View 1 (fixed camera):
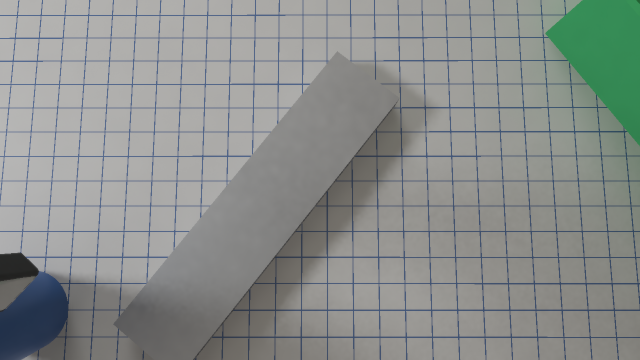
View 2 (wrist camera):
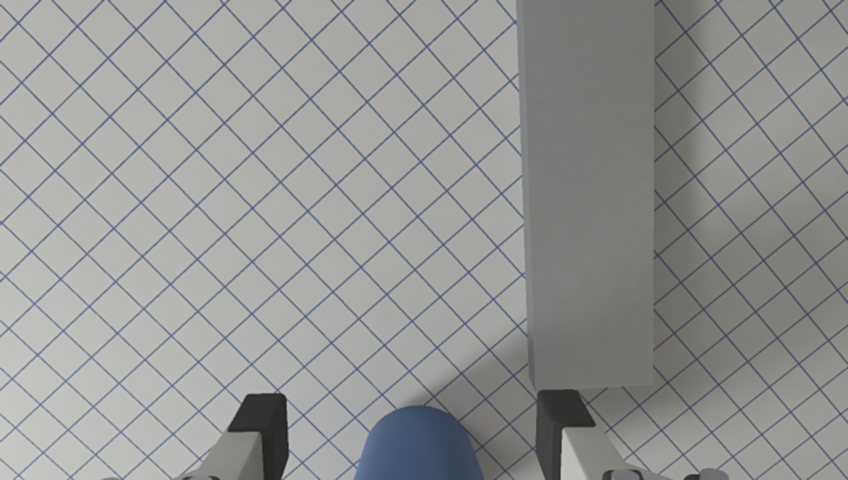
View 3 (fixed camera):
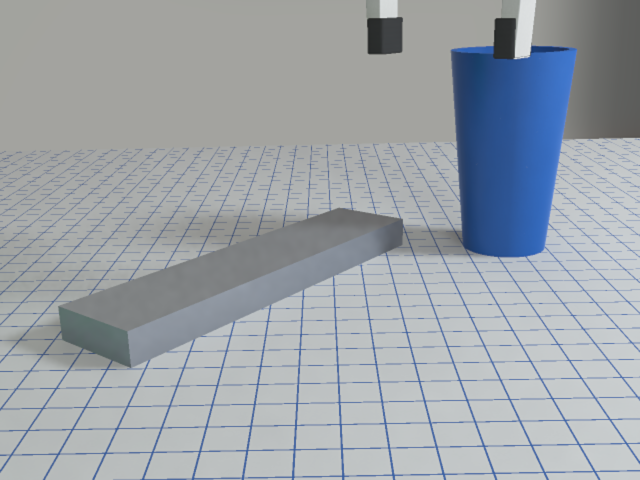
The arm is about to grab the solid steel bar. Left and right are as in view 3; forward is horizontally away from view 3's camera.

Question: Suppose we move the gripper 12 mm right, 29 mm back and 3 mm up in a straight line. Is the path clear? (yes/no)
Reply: yes
